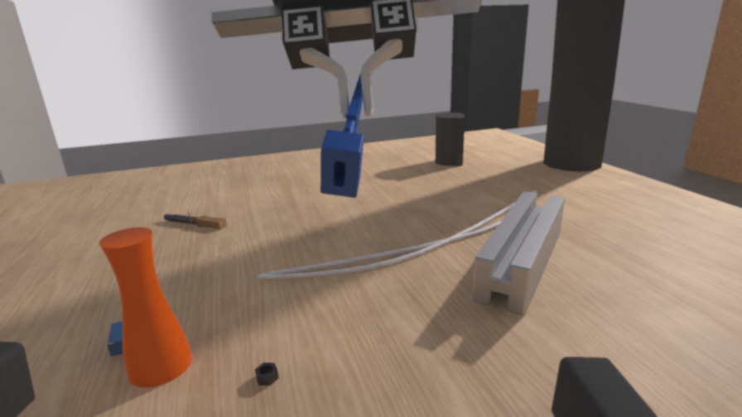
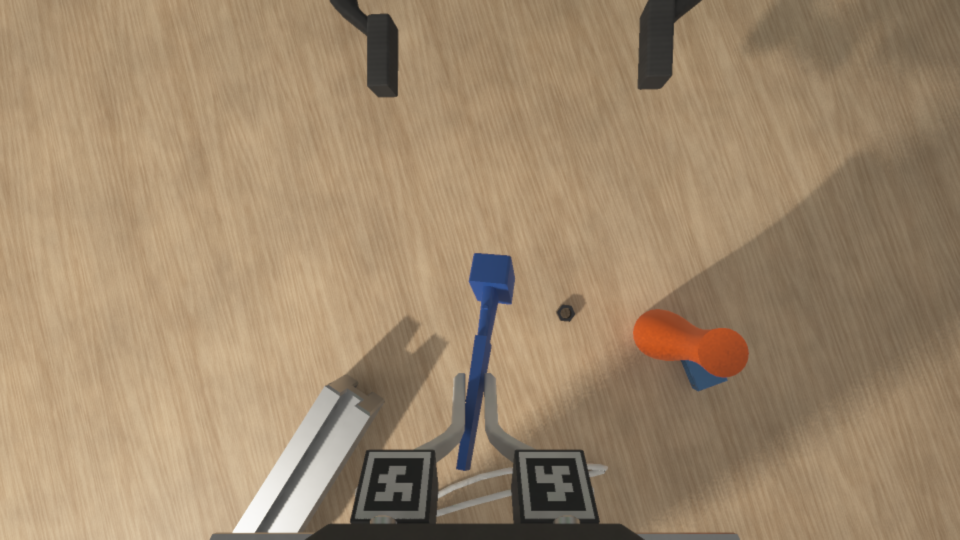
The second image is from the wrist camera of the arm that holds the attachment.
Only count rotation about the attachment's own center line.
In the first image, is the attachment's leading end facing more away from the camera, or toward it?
Toward
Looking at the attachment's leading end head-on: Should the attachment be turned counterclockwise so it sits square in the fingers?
Yes
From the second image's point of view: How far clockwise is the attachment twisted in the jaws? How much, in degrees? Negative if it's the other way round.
-9
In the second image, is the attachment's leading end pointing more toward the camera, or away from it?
Away
